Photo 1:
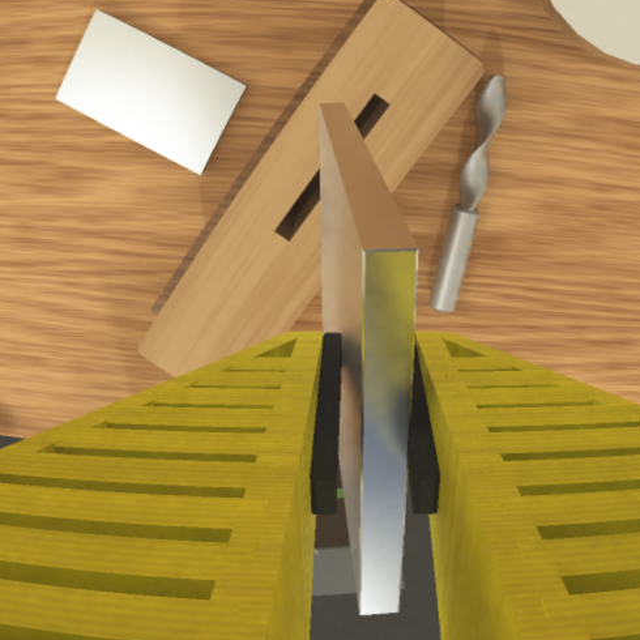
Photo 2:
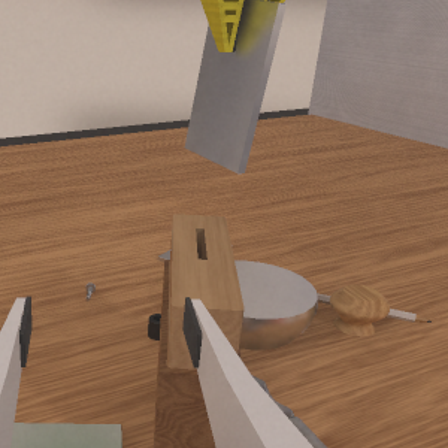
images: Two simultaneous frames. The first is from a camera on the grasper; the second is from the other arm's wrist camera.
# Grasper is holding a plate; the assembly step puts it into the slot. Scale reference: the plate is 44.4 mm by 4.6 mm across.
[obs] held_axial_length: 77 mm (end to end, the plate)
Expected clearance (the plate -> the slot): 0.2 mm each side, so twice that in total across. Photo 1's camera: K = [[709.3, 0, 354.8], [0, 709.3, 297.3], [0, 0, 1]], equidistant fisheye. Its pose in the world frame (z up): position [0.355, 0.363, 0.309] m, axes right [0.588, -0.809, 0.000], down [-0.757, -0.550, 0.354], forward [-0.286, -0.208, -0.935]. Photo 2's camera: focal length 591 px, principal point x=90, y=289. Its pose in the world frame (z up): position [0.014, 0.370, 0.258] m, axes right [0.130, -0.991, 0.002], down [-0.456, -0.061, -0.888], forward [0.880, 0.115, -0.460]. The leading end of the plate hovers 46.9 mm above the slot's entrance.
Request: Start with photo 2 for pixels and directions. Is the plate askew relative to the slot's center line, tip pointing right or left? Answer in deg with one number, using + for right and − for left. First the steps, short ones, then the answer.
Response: Tip at x=213, y=160
50 mm back along its center line: x=235, y=59
If it were straight, that would be at x=223, y=58
The difference has a component of 12.3 px right
At about 2.11 px/mm, that's 12.3 / 2.11 = 5.8 mm
Its tail end leans asin(5.8 / 50) = 7° that way, so its tip points left
Answer: -7
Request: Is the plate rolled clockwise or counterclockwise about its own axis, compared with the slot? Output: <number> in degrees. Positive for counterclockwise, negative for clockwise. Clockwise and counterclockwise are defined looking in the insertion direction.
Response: 36
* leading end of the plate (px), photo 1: x=332, y=216
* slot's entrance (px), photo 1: x=330, y=168
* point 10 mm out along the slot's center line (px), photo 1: x=329, y=176
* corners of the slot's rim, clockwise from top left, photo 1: x=374, y=93, x=390, y=104, x=289, y=241, x=274, y=231
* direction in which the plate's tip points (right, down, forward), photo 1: [-0.09, -0.42, 0.90]
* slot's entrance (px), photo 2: x=201, y=243
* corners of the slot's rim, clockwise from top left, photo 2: x=195, y=228, x=204, y=228, x=207, y=259, x=197, y=259
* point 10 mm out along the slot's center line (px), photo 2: x=202, y=226
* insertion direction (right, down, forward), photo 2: [0.00, 0.89, 0.46]
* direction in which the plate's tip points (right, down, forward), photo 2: [-0.12, 0.87, 0.47]
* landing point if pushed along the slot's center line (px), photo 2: x=204, y=242
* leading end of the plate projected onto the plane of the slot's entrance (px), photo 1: x=338, y=172
